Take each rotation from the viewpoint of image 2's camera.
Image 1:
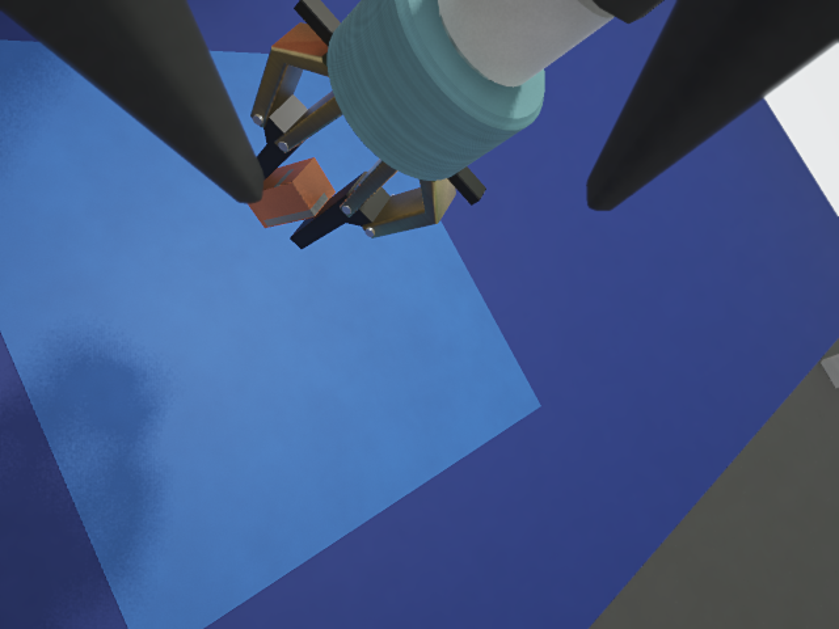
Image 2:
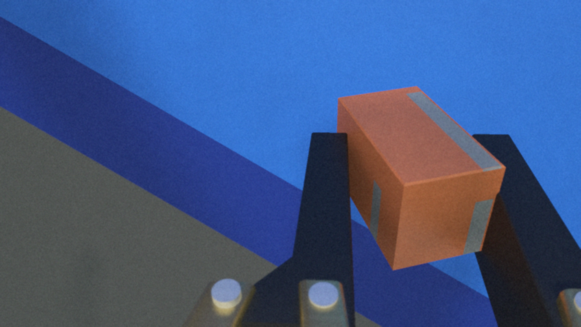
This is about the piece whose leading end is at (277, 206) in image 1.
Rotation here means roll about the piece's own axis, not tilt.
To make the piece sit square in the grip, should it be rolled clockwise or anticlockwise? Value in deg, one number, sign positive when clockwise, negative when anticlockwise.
18.5
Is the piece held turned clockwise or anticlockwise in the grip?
anticlockwise
